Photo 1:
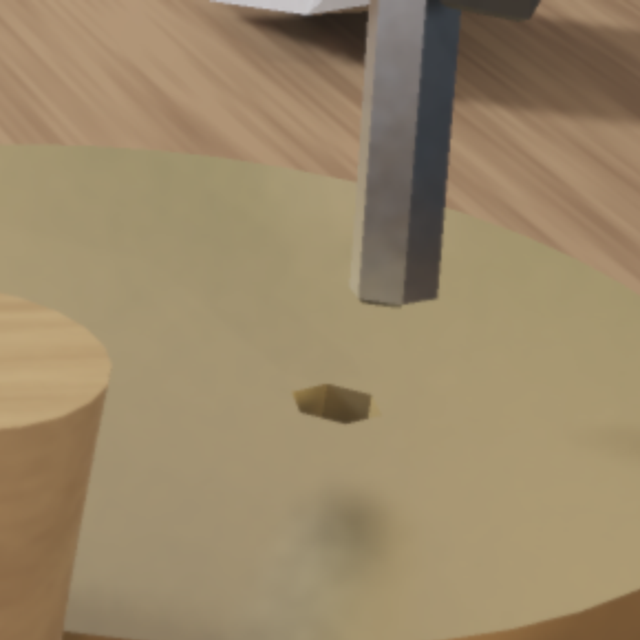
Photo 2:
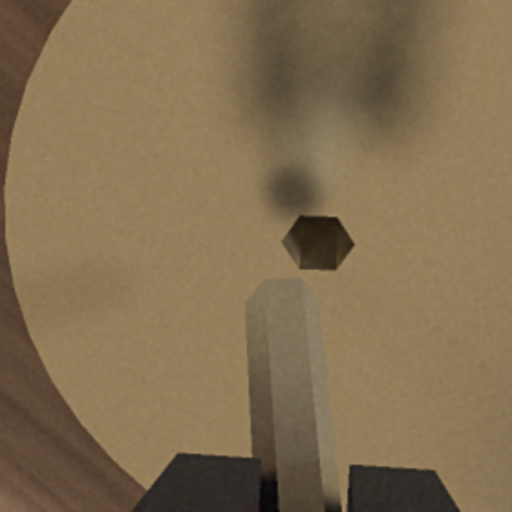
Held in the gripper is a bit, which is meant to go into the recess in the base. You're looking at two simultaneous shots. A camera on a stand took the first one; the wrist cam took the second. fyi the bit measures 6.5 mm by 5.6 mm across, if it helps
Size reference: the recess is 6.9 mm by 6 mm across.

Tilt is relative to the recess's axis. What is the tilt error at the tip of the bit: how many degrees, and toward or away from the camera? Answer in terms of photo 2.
5° toward the camera
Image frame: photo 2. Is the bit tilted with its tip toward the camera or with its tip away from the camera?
It's tilted 5° with its tip toward the camera.
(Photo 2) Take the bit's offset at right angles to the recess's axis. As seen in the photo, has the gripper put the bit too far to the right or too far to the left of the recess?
It has put it too far to the left.
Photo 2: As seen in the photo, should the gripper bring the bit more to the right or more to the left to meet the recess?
It should bring it more to the right.
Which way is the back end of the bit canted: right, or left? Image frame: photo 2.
It's canted right.
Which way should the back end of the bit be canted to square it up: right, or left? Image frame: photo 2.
It should be canted left.
